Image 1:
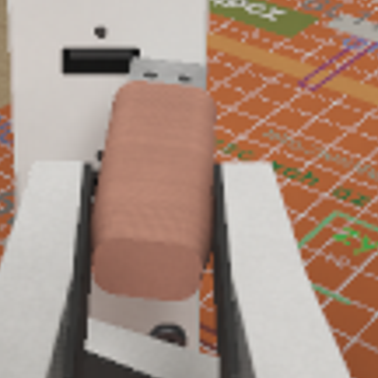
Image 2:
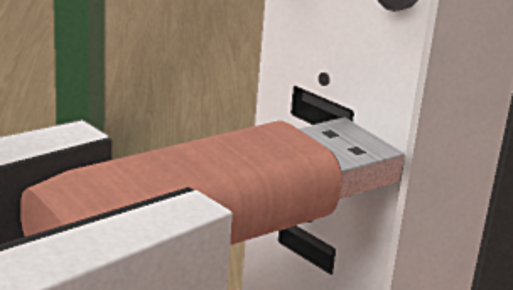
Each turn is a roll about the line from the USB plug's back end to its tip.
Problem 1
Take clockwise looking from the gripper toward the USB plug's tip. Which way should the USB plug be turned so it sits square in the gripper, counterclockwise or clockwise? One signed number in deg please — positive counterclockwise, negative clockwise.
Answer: 5

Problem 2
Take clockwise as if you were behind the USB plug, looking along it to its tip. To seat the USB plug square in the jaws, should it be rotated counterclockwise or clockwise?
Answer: counterclockwise

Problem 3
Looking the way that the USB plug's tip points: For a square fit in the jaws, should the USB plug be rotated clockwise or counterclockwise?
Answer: counterclockwise
